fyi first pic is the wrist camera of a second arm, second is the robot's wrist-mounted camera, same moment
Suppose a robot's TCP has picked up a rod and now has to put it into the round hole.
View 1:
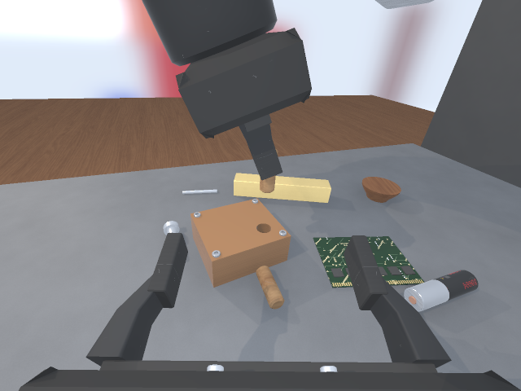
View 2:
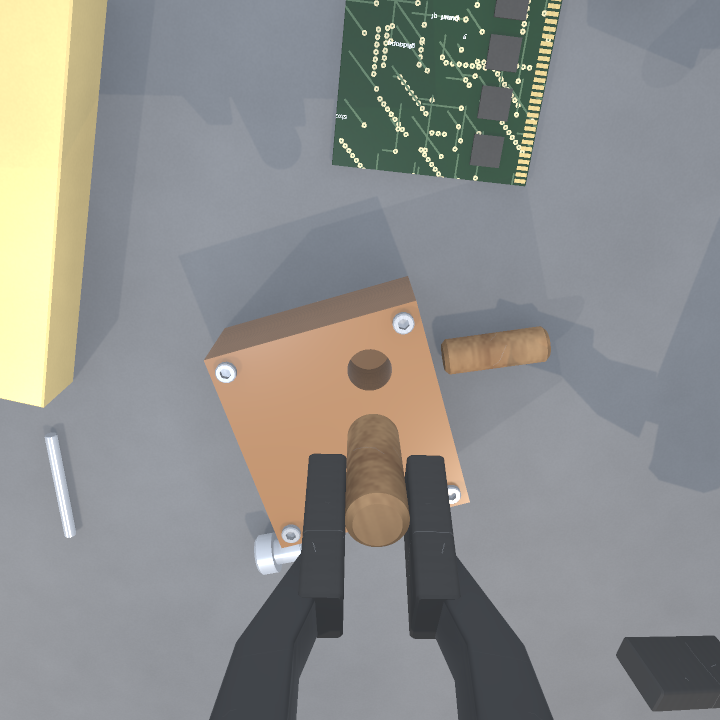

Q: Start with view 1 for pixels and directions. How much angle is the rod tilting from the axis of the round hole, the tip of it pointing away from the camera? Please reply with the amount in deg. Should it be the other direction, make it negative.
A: 0.0
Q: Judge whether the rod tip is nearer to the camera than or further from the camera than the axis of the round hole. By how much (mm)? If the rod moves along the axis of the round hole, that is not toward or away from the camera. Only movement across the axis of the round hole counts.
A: nearer, 0.1 mm
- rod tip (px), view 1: (266, 190)
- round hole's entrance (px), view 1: (263, 228)
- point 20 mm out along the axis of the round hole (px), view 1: (265, 210)
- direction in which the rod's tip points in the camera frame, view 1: [-0.06, 0.85, 0.53]
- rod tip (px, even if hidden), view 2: (372, 434)
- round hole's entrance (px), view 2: (369, 370)
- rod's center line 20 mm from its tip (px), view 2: (375, 477)
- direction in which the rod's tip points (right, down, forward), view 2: [0.00, -0.36, 0.93]
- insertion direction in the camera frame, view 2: [0.00, -0.36, 0.93]
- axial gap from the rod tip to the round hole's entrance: 41.4 mm
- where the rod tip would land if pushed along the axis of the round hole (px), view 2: (369, 370)
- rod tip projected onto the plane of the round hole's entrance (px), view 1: (263, 228)
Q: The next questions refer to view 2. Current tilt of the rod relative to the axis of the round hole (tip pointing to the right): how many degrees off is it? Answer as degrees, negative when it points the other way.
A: 0.0
